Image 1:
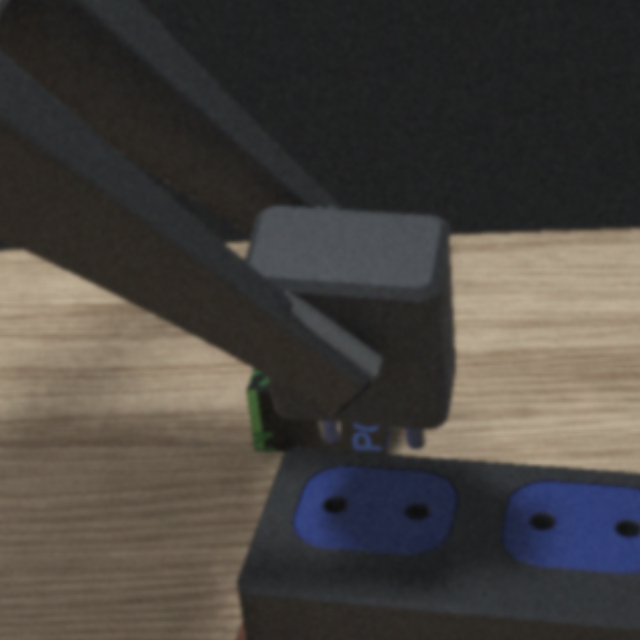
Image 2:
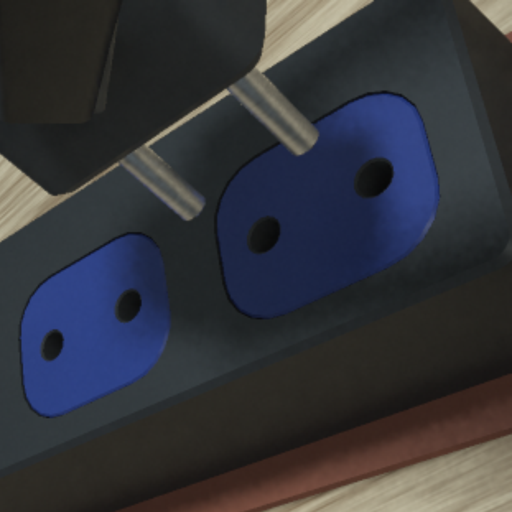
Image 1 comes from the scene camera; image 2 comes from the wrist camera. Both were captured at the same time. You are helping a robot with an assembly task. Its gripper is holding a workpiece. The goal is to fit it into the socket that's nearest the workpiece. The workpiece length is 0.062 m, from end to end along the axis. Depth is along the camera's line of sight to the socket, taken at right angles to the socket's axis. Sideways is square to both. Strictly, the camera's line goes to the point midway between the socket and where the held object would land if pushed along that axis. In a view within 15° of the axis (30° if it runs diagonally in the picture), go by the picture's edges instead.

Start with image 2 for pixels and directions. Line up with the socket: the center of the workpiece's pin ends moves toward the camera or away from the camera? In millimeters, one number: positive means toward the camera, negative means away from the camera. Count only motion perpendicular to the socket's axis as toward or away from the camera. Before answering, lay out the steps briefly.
Image 2: tip at [248, 178], socket at [316, 207]
Image 1: tip at [373, 439], socket at [376, 508]
Let g be the gap along the axis, d the offset away from image 2's camera, and s the offset downward in image 2
s ≈ 1.5 mm
In image 2 it looks 10.0 mm out along the axis: 0.64 g + 0.77 d - 0.01 s = 10.0
In image 1 it looks 15.1 mm out along the axis: 0.76 g - 0.6 d + 0.26 s = 15.1
Solving: g = 17.9 mm, d = -1.9 mm
So: -1.9
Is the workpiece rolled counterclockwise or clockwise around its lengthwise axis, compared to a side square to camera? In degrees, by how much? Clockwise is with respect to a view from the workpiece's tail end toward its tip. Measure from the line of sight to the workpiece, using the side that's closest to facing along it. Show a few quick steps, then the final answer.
Across its tip, its midline runs from [184, 216] to [320, 136]
Square to the camera, that would run from [189, 239] to [310, 113]
So it's rolled about 30° clockwise
So: Clockwise, 30 degrees
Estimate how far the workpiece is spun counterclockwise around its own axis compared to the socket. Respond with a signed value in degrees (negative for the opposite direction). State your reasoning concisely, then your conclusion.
Across its tip, its midline runs from [184, 216] to [320, 136]
Matched to the socket, that would run from [184, 216] to [320, 136]
So it's rolled about 0°
So: 0
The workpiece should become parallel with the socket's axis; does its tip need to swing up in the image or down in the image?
Up
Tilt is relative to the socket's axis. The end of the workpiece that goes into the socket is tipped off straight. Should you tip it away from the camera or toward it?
away
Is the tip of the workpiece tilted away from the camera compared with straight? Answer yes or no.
no
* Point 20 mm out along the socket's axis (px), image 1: [371, 438]
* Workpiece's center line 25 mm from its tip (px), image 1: [363, 370]
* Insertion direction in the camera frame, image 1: [0.03, 0.74, 0.67]
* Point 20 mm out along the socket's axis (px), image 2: [236, 158]
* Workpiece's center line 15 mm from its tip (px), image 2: [177, 112]
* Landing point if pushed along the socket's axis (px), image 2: [319, 221]
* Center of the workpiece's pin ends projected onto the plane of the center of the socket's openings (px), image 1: [377, 501]
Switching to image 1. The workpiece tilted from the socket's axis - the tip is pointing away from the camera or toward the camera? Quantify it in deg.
Away, 18 degrees
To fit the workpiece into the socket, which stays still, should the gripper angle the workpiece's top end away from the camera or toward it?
Angle the top end 18 degrees away from the camera.
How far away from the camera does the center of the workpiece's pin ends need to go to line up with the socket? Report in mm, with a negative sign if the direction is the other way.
-2.4
